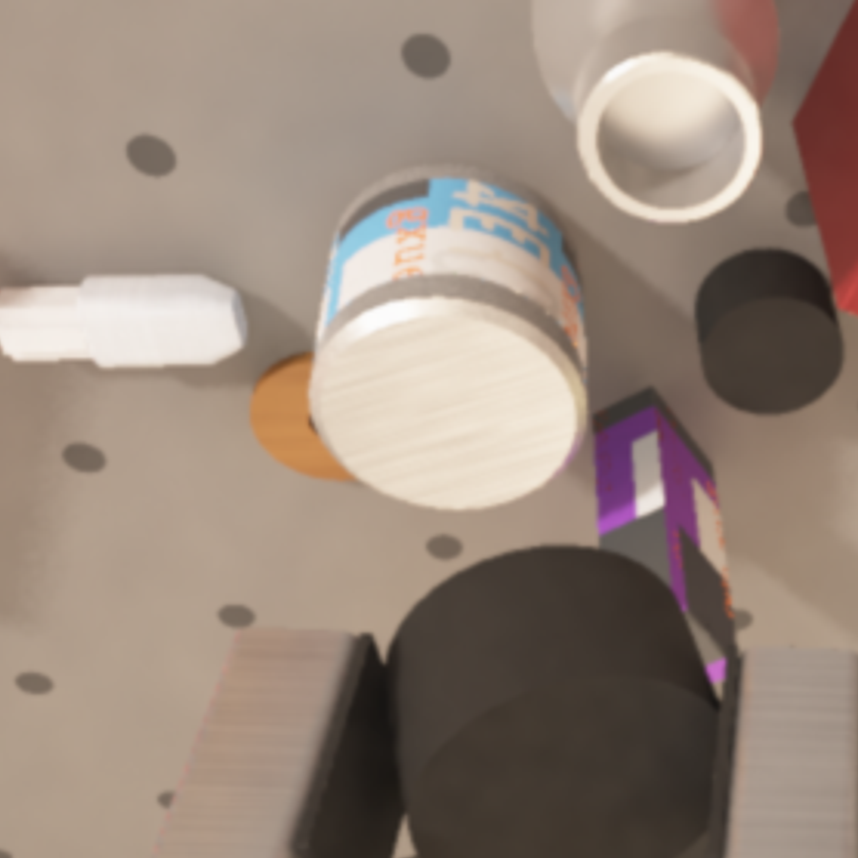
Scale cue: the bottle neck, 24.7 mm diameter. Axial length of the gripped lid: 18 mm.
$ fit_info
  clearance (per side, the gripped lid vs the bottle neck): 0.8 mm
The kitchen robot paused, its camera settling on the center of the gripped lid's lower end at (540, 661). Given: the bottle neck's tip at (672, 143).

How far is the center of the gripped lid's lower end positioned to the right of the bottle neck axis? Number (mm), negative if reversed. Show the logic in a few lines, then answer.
Leading end at (540, 661), bottle neck at (672, 143)
Gap along the axis ≈ 83.5 mm
Pushed straight on, it lands at (536, 207)
Its miss has a component of 140.1 px to the left
Scale that way ≈ 7.5 px/mm
Offset = 140.1 / 7.5 = 18.7 mm
Answer: -18.7
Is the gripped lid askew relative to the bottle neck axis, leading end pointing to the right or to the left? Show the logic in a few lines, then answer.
Leading end at (540, 661)
10 mm back along its center line: (561, 733)
If it were straight, that would be at (541, 741)
The difference has a component of 20.5 px to the right
At about 11.04 px/mm, that's 20.5 / 11.04 = 1.9 mm
Its rear end leans asin(1.9 / 10) = 11° that way, so its leading end points to the left
Answer: left
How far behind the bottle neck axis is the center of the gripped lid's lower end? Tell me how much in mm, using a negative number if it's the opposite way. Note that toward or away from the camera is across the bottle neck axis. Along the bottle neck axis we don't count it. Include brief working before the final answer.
Leading end at (540, 661), bottle neck at (672, 143)
Gap along the axis ≈ 83.5 mm
Pushed straight on, it lands at (536, 207)
Its miss has a component of 61.7 px away from the viewer
Scale that way ≈ 6.72 px/mm
Offset = 61.7 / 6.72 = 9.2 mm
Answer: 9.2
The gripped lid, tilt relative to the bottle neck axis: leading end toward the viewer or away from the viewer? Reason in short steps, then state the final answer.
Leading end at (540, 661)
10 mm back along its center line: (561, 733)
If it were straight, that would be at (541, 741)
The difference has a component of 4.8 px toward the viewer
At about 6.81 px/mm, that's 4.8 / 6.81 = 0.7 mm
Its rear end leans asin(0.7 / 10) = 4° that way, so its leading end points away from the viewer
Answer: away
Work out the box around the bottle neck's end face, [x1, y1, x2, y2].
[582, 58, 759, 221]
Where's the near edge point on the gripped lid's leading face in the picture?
(522, 546)
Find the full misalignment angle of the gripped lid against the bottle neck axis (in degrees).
11 degrees
